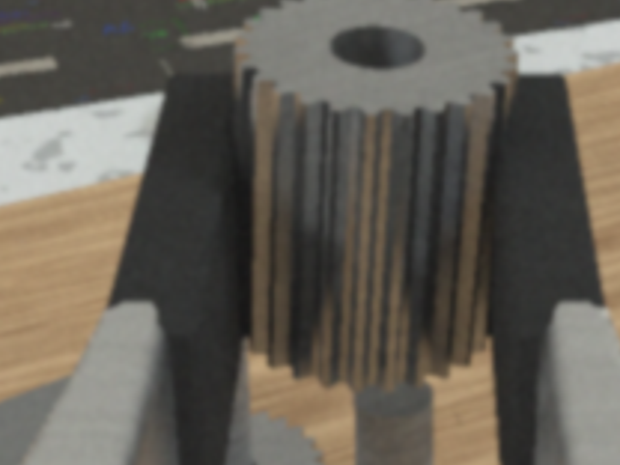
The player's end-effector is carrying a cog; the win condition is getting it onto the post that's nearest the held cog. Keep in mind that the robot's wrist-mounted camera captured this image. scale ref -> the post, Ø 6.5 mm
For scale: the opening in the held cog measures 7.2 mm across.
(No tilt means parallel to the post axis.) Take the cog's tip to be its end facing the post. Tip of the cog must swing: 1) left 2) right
2
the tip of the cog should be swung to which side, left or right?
right
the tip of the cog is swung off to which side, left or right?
left
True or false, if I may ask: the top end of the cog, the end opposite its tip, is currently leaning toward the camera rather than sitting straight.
True
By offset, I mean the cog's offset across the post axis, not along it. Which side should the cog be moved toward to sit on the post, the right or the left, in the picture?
right
